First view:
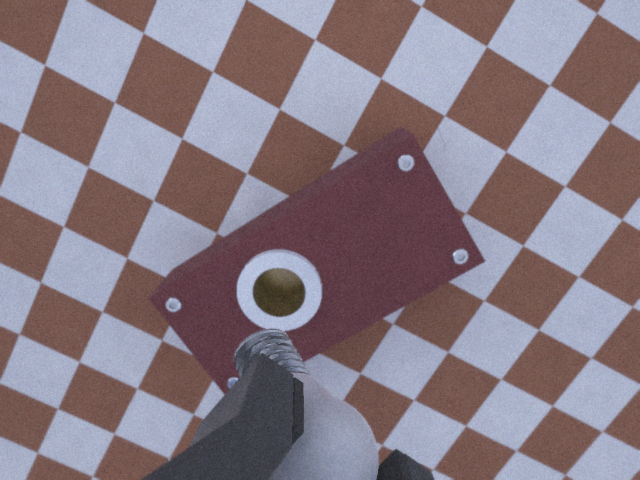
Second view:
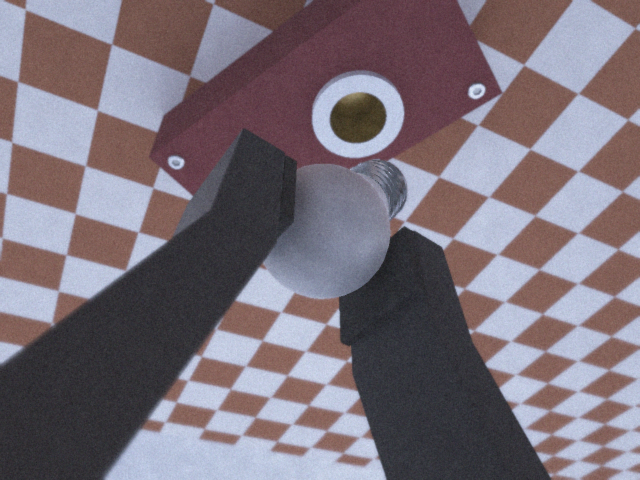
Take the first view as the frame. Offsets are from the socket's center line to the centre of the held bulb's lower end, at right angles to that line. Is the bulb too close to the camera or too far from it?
Too far

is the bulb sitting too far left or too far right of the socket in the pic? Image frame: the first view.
too far left

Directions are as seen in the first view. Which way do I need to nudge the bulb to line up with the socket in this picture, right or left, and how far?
Right, 1.1 mm

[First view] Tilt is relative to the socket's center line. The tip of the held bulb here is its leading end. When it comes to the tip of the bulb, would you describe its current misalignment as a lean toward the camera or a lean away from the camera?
Toward

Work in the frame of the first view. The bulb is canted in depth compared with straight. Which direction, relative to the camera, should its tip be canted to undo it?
Away from the camera

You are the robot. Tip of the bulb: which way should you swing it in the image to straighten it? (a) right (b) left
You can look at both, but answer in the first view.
a

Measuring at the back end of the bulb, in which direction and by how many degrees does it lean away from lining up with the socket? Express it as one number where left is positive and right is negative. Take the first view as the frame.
-32°
